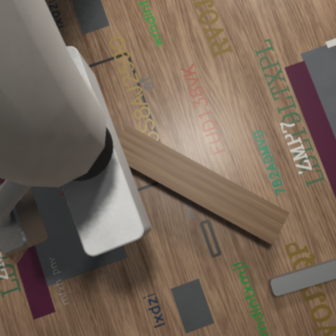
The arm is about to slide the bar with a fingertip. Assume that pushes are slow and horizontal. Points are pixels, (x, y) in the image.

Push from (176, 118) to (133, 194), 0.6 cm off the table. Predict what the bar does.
It slides, and turns counterclockwise by about 35° (seen from above).

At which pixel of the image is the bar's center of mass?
(198, 184)

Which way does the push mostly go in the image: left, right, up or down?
down
